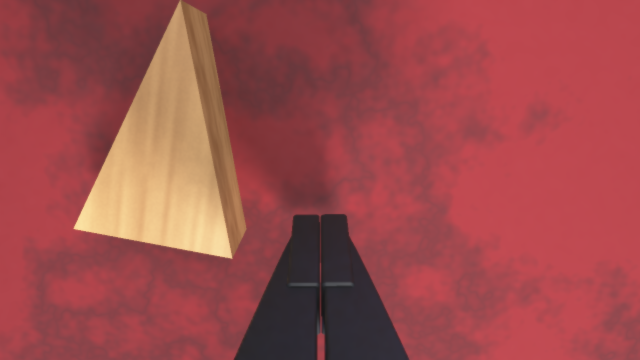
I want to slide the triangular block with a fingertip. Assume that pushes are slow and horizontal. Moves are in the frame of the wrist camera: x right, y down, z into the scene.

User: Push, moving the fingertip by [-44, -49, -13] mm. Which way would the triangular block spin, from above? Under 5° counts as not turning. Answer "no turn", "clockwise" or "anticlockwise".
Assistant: anticlockwise

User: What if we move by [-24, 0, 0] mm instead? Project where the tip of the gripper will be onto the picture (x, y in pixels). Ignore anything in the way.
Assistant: [240, 237]

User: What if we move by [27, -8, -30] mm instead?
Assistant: [435, 220]
